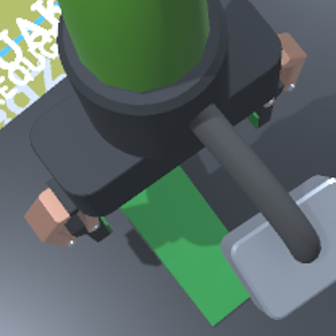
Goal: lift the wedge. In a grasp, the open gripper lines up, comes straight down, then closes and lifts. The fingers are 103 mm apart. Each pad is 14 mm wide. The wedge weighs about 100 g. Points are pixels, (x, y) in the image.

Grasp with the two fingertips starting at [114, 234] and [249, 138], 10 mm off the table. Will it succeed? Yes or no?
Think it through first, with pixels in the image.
Way in: clear.
The fingers overlap it by 32 mm from their tips.
Width at the pads: 42 mm
Once gripped, the pads press on it about 5° from head-on.
Weight: about 100 g
Center of mass: [170, 216], 13 mm horizontally from the middle of where it's gripped
The pads can hold that.
Answer: Yes
